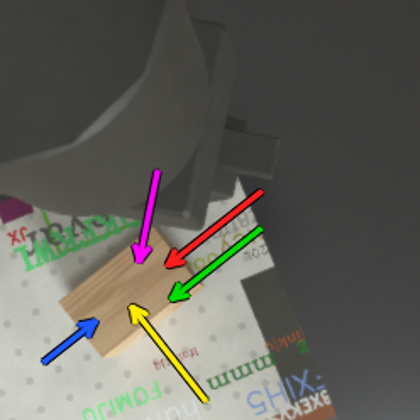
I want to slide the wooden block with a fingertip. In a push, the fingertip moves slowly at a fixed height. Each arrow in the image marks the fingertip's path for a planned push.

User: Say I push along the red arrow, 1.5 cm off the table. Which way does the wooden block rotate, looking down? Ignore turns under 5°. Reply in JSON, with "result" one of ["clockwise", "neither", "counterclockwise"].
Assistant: {"result": "neither"}
